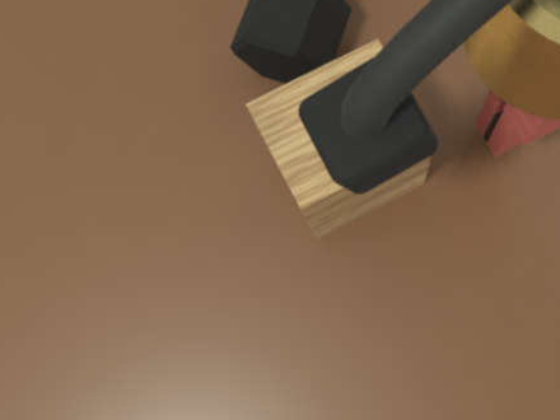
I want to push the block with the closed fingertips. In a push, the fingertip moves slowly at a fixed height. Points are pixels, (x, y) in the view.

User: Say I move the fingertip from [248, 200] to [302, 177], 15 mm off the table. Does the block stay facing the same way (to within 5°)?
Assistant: Yes
